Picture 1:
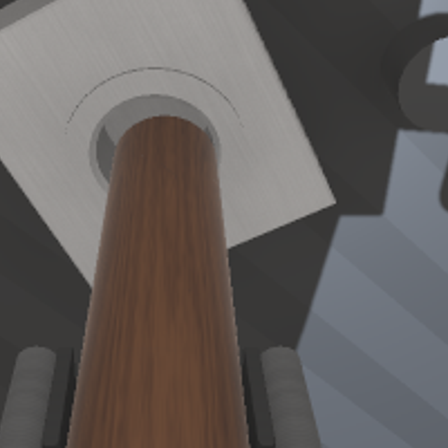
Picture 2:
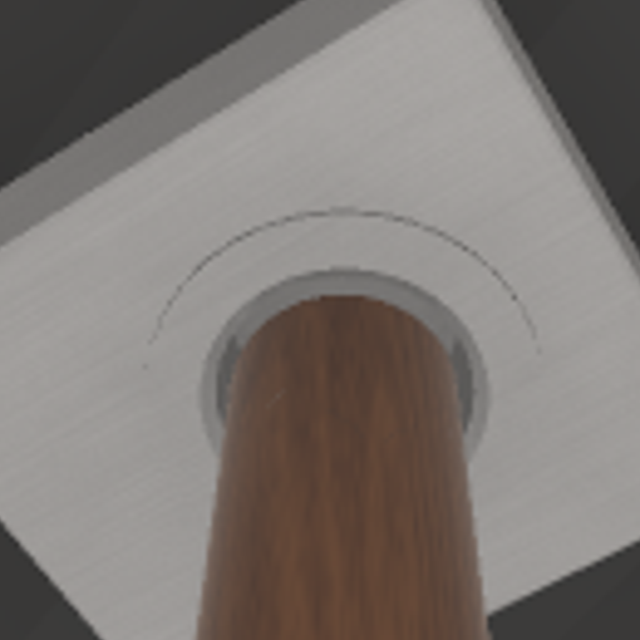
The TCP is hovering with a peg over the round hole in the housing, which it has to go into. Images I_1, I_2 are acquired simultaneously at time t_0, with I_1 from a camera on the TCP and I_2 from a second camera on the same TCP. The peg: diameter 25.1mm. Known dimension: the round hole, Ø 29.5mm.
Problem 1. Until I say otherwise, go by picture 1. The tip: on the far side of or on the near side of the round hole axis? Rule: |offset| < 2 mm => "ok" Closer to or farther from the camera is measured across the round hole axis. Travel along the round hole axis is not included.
ok
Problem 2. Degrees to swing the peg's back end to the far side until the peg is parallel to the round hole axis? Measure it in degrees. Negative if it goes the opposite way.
0
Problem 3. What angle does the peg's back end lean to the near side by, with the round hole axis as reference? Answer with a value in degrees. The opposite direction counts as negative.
0
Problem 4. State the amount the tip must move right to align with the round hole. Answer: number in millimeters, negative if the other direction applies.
-2
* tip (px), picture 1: [165, 162]
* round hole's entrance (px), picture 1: [154, 155]
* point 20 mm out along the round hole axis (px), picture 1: [154, 197]
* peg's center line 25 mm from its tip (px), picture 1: [163, 218]
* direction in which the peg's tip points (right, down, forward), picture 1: [0.02, -0.48, 0.88]
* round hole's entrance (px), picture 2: [344, 402]
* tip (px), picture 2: [343, 397]
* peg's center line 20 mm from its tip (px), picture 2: [343, 495]
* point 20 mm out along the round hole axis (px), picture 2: [343, 494]
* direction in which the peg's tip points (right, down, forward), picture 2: [0.00, -0.50, 0.87]
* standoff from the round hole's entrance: 3 mm
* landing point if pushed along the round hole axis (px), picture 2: [343, 383]
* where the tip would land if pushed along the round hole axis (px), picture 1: [164, 156]
